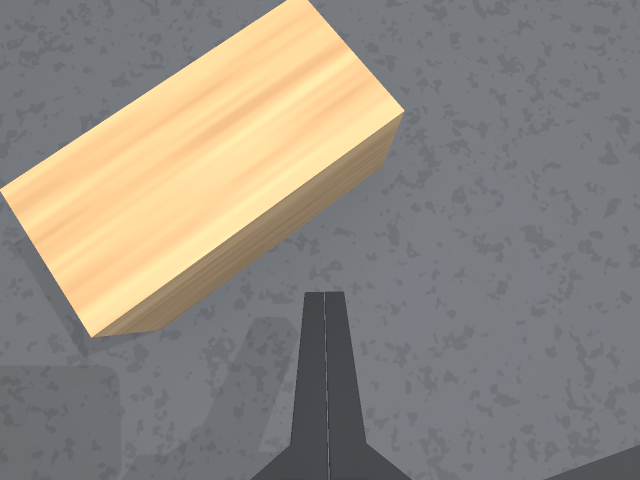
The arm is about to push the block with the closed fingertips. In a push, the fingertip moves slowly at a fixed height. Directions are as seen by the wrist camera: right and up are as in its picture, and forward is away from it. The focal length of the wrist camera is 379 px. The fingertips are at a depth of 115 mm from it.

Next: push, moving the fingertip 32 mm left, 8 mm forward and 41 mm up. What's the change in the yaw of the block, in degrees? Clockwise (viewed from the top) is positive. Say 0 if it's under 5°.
0
